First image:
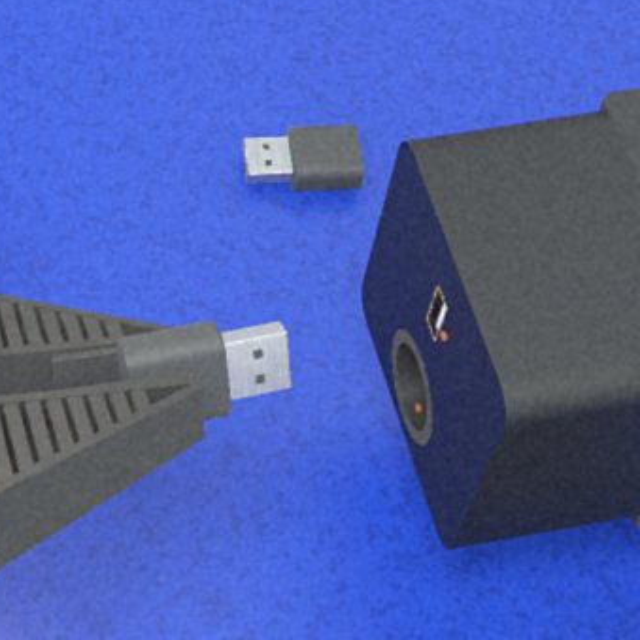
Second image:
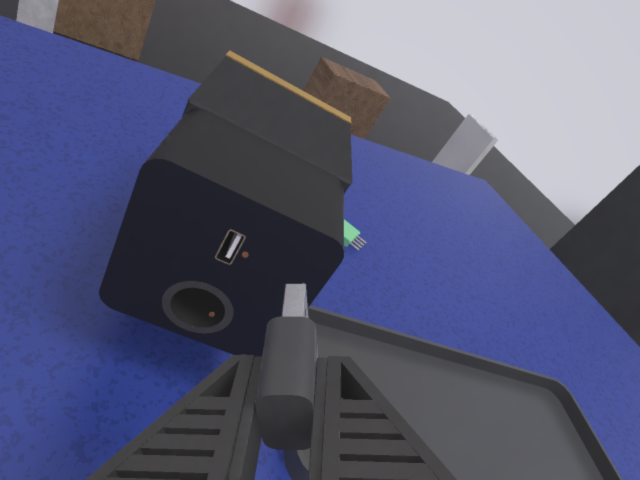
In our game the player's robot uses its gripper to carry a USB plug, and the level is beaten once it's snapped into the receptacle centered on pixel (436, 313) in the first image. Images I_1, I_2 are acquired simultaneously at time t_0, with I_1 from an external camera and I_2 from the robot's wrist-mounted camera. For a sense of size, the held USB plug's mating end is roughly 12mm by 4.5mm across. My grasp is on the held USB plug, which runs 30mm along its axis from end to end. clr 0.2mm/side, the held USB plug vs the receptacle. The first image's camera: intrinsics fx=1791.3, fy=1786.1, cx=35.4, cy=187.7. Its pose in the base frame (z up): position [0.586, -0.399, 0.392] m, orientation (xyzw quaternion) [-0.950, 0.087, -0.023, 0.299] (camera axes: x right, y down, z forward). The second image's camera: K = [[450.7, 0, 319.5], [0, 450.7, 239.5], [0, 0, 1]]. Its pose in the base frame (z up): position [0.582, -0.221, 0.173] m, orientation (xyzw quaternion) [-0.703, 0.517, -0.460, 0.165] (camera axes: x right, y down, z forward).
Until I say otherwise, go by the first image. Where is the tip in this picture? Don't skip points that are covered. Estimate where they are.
[286, 354]
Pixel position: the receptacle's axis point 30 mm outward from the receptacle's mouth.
[291, 337]
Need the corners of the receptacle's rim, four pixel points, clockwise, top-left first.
[438, 286], [445, 307], [434, 339], [427, 318]
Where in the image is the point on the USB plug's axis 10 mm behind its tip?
[233, 365]
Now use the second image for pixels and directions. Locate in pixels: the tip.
[297, 302]
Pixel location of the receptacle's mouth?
[230, 247]
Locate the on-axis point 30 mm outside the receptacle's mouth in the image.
[206, 315]
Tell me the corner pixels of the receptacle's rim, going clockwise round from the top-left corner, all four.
[230, 230], [244, 236], [229, 264], [215, 257]
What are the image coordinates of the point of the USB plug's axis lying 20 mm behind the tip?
[290, 376]
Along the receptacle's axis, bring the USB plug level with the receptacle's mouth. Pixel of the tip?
[308, 215]
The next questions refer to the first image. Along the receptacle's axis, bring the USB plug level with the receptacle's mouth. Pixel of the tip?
[484, 321]
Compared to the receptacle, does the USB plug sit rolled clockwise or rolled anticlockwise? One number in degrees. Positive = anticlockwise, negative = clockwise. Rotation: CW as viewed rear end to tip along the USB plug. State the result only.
30
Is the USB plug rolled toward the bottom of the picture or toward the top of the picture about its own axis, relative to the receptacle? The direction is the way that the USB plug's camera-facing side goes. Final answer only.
Up
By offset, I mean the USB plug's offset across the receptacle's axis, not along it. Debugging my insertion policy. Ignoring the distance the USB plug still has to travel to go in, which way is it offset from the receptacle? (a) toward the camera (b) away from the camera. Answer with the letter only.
a
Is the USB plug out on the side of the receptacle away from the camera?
No
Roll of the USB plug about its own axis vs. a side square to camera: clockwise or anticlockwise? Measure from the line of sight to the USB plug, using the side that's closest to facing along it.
Clockwise
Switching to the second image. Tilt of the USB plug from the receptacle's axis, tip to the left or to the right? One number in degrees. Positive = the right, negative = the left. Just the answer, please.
-2
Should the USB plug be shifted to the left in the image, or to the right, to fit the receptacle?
It should be shifted to the left.
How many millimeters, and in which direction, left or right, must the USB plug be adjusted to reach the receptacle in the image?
20.7 mm, left
